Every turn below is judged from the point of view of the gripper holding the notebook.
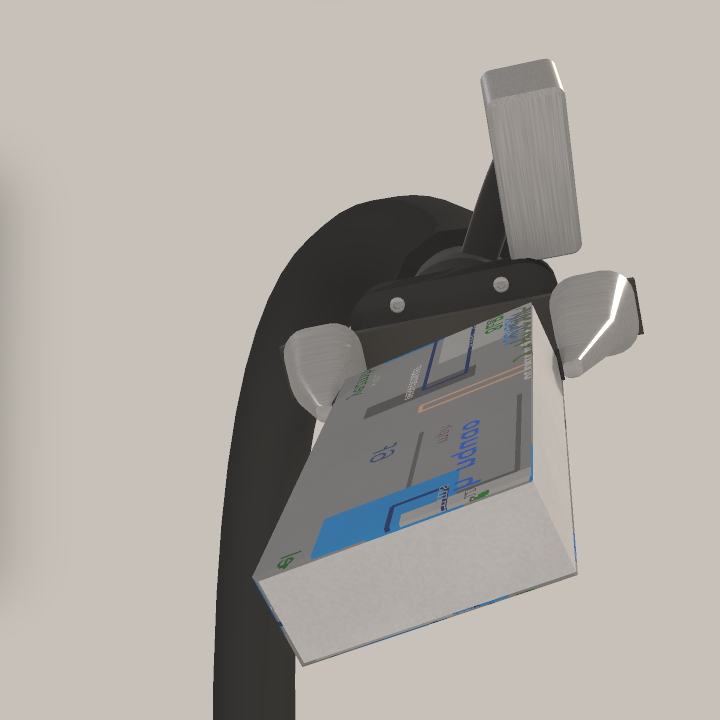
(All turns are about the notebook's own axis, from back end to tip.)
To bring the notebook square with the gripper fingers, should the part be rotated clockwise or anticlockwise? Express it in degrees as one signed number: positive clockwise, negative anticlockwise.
-13
